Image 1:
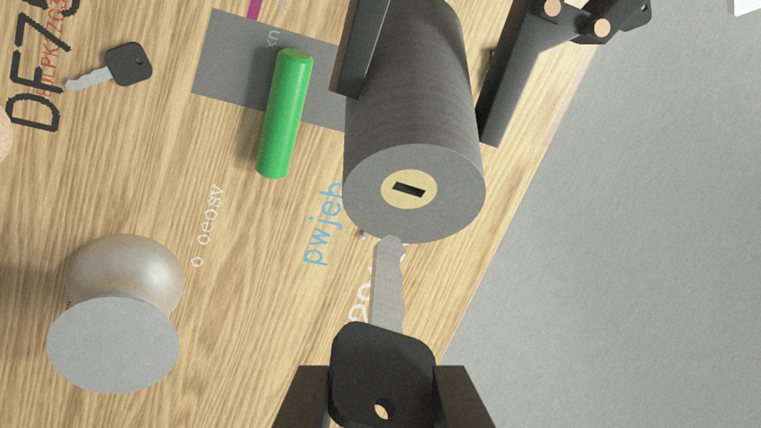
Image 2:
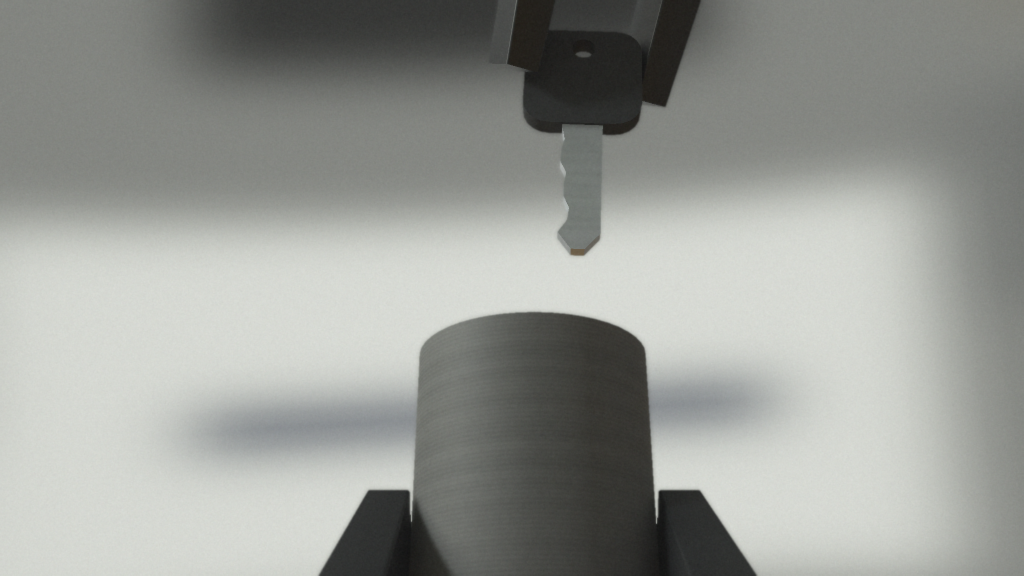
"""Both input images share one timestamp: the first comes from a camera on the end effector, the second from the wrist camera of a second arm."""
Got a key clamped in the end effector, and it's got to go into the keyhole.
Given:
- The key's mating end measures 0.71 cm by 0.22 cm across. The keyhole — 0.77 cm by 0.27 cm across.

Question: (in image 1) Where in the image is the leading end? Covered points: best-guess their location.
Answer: (391, 238)

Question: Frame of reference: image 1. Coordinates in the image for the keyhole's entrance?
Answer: (408, 189)

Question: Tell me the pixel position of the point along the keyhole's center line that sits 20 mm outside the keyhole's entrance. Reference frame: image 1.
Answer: (412, 256)

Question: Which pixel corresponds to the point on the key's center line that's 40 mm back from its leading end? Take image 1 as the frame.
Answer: (381, 410)

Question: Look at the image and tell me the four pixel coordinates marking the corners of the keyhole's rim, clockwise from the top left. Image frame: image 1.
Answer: (396, 181), (426, 190), (421, 197), (391, 188)

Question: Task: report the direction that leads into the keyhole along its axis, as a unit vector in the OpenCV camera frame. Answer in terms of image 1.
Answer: [-0.01, -0.73, 0.68]

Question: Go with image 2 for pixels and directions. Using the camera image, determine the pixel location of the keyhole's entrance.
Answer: (547, 353)

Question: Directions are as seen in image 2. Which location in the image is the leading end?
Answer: (577, 252)

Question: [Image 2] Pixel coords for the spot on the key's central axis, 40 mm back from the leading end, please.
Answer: (583, 55)

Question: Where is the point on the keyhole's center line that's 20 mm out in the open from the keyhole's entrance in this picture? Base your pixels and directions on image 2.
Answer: (546, 235)

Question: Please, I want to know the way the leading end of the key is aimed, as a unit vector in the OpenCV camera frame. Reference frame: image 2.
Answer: [-0.06, 0.88, -0.47]

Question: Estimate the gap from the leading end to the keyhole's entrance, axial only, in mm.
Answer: 16.9 mm

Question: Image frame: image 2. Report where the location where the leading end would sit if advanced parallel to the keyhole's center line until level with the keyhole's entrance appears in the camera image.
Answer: (580, 352)

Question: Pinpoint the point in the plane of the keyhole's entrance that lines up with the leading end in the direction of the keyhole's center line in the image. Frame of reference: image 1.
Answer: (390, 183)

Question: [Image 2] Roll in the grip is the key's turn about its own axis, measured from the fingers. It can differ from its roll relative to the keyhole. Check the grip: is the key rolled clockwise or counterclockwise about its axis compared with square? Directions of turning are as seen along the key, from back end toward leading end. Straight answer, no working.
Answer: clockwise

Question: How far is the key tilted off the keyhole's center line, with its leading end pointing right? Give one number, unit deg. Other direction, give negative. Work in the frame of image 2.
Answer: -3

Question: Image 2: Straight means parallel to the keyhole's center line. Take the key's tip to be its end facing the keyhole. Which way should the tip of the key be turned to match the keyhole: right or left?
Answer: Right

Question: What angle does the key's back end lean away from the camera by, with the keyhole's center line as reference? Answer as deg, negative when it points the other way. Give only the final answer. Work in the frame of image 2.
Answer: 2

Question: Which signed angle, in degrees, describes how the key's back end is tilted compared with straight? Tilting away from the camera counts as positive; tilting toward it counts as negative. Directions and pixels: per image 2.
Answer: +2°

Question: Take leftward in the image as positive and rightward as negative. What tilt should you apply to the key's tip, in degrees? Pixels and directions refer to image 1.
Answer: 4°

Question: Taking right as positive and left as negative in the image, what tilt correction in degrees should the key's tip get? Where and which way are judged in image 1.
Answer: -4°
